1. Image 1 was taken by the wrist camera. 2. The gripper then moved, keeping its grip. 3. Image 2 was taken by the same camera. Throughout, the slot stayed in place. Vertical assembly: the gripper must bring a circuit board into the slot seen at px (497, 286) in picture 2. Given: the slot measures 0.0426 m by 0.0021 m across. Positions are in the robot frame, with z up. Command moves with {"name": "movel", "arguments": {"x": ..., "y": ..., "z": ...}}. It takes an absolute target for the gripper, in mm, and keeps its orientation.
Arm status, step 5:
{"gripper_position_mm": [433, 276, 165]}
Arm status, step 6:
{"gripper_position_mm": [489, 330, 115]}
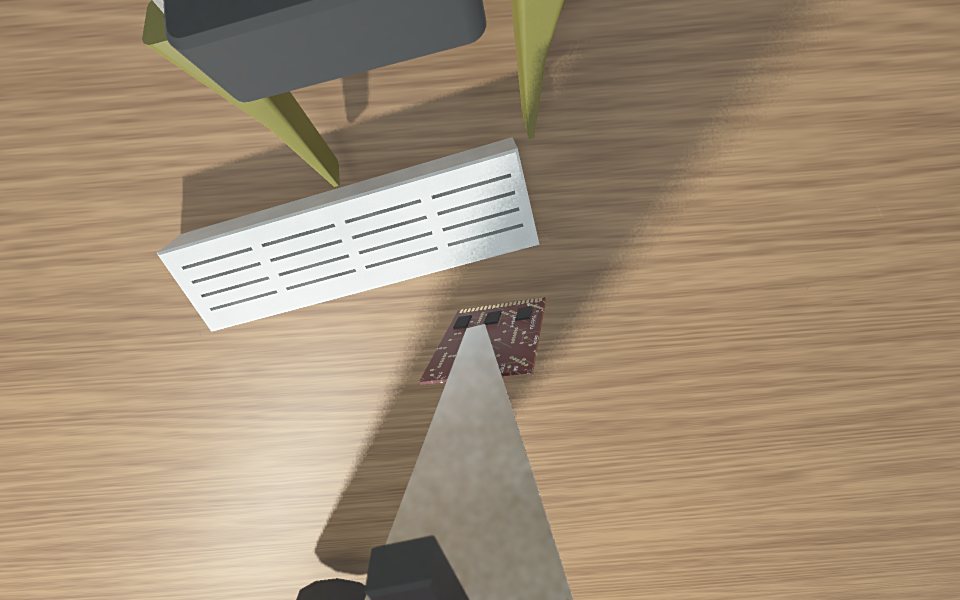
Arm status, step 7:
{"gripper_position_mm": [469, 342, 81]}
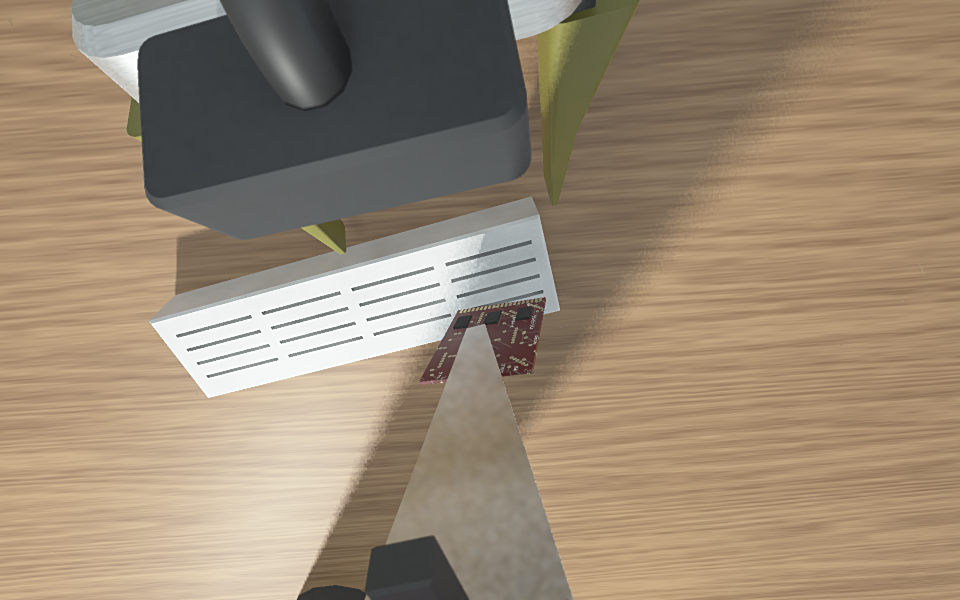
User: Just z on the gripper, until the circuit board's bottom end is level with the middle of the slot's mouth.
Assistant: {"name": "movel", "arguments": {"x": 469, "y": 342, "z": 63}}
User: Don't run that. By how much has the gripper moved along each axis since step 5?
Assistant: [36, 66, -84]
